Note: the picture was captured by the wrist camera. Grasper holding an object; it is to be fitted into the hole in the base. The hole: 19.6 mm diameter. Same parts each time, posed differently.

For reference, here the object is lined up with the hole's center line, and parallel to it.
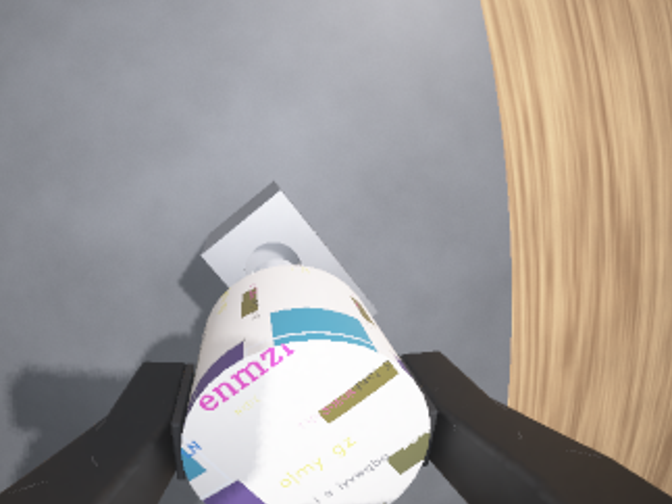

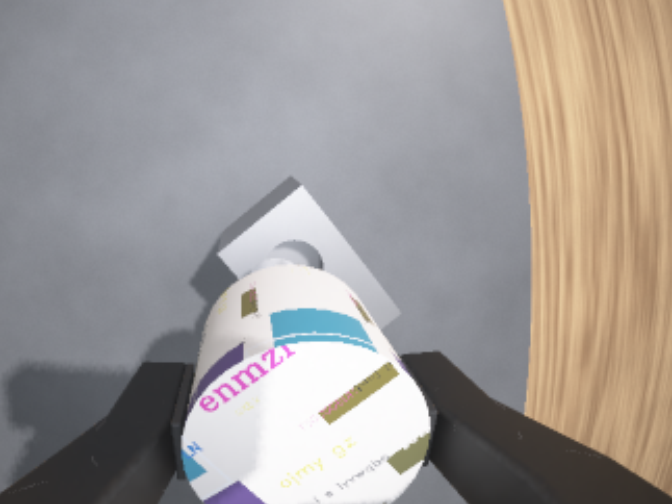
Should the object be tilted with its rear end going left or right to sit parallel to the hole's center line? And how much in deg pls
left, 0.3°
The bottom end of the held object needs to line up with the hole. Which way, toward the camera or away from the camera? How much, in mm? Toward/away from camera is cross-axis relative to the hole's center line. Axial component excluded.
toward, 0.5 mm
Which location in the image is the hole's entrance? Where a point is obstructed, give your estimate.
(293, 269)
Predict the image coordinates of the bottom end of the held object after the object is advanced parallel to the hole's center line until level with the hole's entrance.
(273, 276)
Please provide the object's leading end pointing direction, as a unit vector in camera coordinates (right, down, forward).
[0.00, -0.19, 0.98]

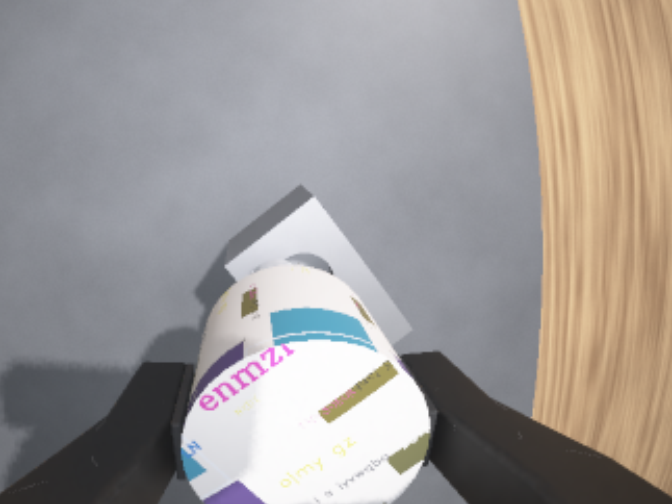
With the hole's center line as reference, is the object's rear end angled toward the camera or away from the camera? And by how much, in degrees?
0.0°
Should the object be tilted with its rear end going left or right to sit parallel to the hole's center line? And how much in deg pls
0.0°
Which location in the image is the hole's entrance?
(303, 283)
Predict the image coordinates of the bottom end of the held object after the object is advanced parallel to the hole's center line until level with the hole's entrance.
(276, 283)
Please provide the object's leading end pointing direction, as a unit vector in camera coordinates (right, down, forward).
[0.00, -0.19, 0.98]

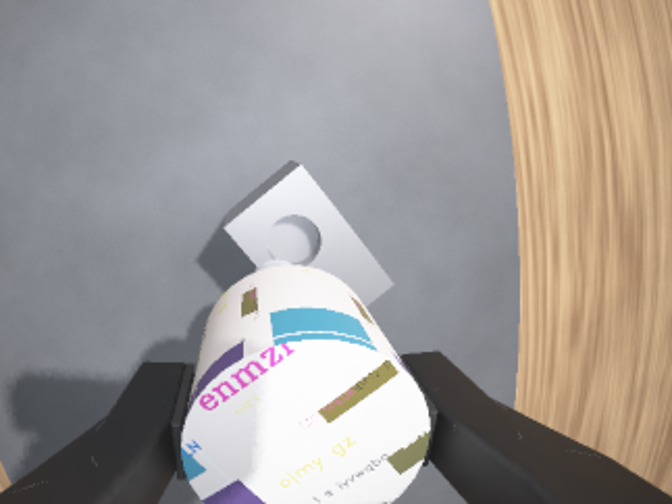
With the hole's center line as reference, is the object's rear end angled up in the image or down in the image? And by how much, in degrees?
up, 0.2°
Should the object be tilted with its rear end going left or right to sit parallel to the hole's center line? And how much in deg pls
0.0°
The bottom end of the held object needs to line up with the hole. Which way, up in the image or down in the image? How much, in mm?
up, 8.5 mm
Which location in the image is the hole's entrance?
(294, 242)
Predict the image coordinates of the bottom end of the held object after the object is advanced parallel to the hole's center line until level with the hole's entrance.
(272, 265)
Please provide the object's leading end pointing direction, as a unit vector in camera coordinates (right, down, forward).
[0.00, -0.18, 0.98]

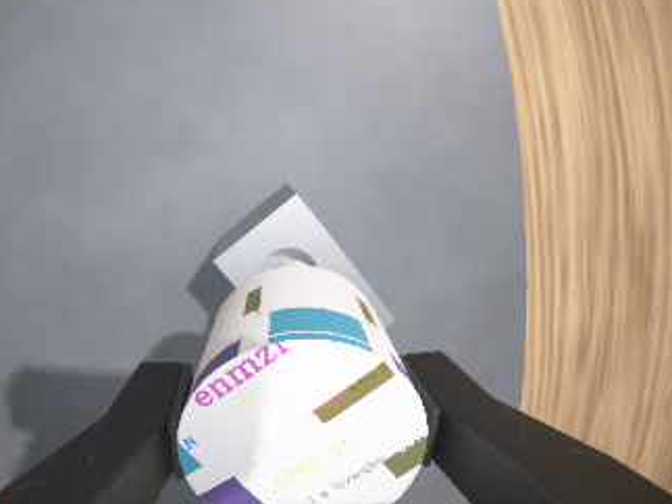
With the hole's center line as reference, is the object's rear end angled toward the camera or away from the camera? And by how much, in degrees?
toward, 1.2°
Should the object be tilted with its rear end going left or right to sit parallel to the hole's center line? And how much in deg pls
right, 3.4°
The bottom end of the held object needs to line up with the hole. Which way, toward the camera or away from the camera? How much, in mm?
0.0 mm
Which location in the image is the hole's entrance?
(288, 276)
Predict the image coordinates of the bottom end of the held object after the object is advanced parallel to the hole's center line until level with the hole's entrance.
(288, 276)
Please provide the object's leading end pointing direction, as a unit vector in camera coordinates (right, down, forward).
[0.07, -0.18, 0.98]

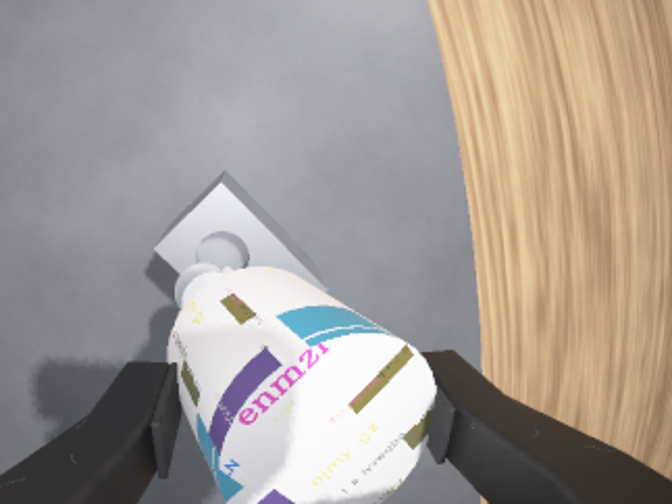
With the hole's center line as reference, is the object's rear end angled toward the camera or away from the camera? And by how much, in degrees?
toward, 6.6°
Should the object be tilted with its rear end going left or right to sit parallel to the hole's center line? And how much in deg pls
left, 17.6°
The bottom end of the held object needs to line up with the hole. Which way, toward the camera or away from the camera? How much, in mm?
toward, 1.9 mm
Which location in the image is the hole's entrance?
(222, 257)
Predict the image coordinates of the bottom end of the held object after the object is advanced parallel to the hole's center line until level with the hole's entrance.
(208, 260)
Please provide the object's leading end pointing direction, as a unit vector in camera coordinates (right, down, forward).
[-0.32, -0.17, 0.93]

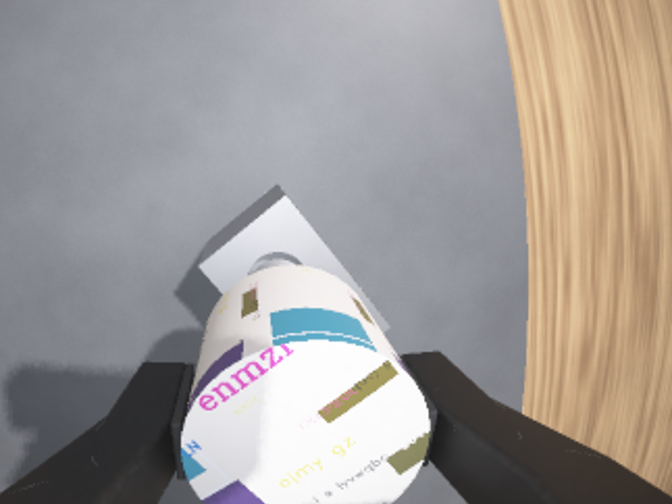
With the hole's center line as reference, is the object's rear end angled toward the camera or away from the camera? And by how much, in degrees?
toward, 0.1°
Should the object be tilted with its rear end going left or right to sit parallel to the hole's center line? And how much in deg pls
right, 0.3°
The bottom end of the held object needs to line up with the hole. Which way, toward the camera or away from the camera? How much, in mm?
toward, 0.1 mm
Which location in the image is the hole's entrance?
(277, 282)
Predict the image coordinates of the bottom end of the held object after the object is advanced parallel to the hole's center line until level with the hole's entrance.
(277, 282)
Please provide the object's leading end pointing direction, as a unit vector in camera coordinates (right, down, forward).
[0.01, -0.19, 0.98]

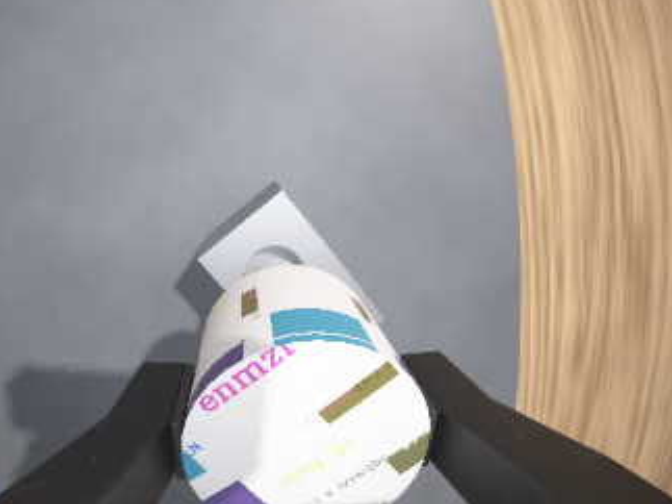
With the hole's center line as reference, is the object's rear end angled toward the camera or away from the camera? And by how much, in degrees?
away, 0.1°
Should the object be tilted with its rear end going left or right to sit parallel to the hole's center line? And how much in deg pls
left, 0.1°
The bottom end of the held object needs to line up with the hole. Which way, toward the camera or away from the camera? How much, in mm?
toward, 0.9 mm
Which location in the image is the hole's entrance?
(274, 274)
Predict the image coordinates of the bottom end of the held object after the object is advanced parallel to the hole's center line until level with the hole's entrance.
(274, 277)
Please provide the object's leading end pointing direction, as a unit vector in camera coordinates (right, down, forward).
[0.00, -0.19, 0.98]
